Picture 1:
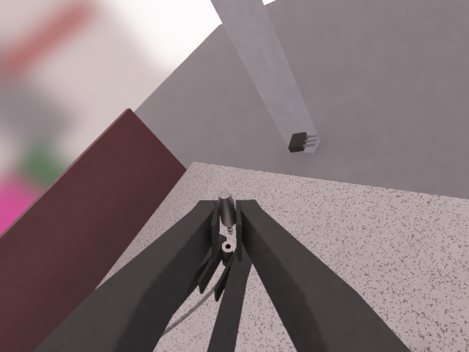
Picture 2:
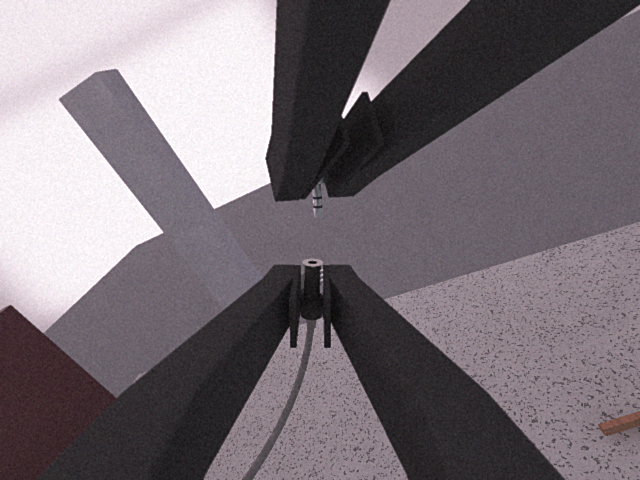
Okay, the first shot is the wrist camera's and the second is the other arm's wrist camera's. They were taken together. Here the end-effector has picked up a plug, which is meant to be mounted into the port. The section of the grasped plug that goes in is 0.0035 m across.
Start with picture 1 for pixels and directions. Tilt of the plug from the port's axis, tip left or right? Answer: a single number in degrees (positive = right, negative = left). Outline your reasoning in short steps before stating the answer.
Tip at [230, 232]
30 mm back along its center line: [226, 203]
If it were straight, that would be at [230, 205]
The difference has a component of 4.5 px left
At about 1.83 px/mm, that's 4.5 / 1.83 = 2.5 mm
Its tail end leans asin(2.5 / 30) = 5° that way, so its tip points right
Final answer: 5
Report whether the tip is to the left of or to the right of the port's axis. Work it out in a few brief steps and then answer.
Tip at [230, 232], port at [228, 246]
Gap along the axis ≈ 18.4 mm
Pushed straight in, it lands at [231, 246]
Its miss has a component of 3.1 px right
Scale that way ≈ 1.46 px/mm
Offset = 3.1 / 1.46 = 2.1 mm
Final answer: Right
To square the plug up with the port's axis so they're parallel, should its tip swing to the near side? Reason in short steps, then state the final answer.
If it were straight, the plug would be seen about 30° from end-on
It's seen about 32° from end-on
Its tail end leans 32 - 30 = 2° to the far side, so its tip points to the near side
Final answer: No
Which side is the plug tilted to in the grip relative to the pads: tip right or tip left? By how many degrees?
5 deg right
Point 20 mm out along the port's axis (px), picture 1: [227, 231]
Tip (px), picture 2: [318, 217]
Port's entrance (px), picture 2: [312, 262]
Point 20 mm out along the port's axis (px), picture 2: [313, 214]
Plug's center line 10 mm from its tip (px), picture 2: [317, 192]
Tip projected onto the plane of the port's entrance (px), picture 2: [317, 261]
